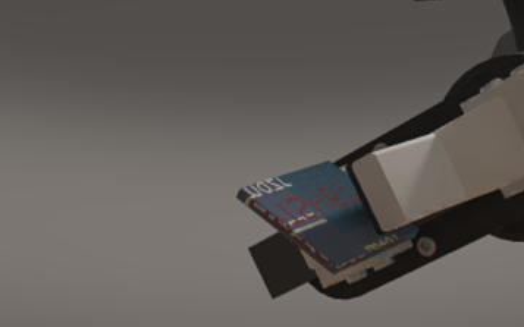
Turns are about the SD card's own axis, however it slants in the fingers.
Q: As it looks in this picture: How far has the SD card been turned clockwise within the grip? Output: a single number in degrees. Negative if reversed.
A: -30

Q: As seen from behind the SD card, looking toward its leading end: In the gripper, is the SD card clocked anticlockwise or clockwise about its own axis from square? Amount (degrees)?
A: Clockwise, 30 degrees

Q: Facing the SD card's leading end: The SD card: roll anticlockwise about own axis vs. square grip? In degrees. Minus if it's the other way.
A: 30

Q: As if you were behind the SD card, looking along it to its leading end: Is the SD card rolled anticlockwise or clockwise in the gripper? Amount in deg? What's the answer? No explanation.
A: Clockwise, 30 degrees
